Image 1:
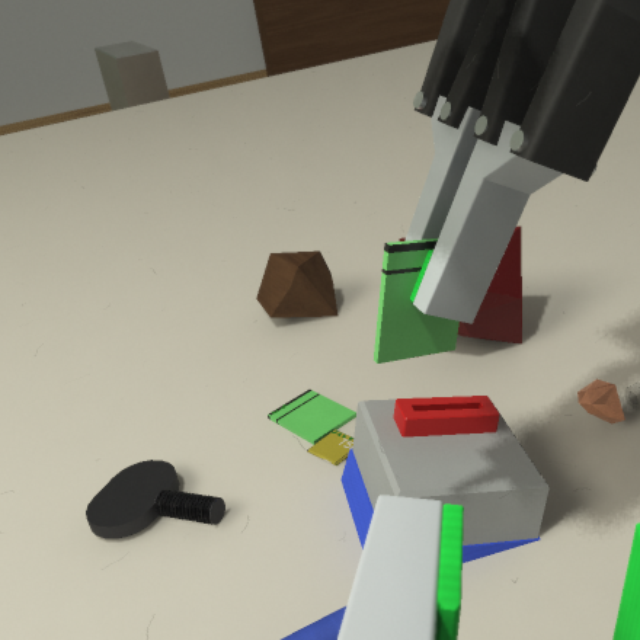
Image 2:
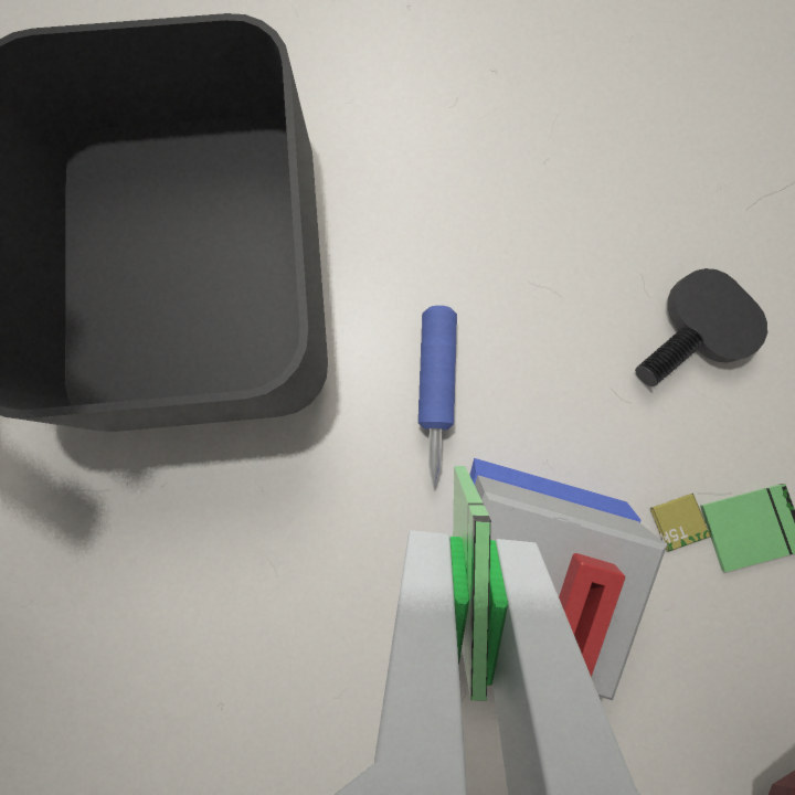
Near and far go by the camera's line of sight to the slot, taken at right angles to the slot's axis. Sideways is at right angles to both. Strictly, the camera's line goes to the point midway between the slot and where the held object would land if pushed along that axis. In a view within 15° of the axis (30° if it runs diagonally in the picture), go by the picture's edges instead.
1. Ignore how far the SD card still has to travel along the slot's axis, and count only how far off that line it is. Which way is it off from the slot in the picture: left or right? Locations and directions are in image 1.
Left
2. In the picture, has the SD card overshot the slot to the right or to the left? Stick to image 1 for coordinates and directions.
It has overshot to the left.
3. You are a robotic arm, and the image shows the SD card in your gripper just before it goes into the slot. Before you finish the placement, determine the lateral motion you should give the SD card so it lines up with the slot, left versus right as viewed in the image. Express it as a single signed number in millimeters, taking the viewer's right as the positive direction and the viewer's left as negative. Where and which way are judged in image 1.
+12.0 mm
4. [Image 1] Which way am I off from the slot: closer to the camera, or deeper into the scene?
Closer to the camera.
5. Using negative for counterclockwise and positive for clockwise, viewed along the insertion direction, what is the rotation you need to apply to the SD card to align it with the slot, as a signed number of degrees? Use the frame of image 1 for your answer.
+15.2°
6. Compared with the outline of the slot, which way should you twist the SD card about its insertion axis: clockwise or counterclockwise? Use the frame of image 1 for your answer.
Twist it clockwise.
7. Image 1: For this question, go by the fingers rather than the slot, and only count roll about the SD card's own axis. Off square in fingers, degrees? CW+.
-4.6°
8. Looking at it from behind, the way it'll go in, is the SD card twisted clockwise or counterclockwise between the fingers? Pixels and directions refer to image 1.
counterclockwise
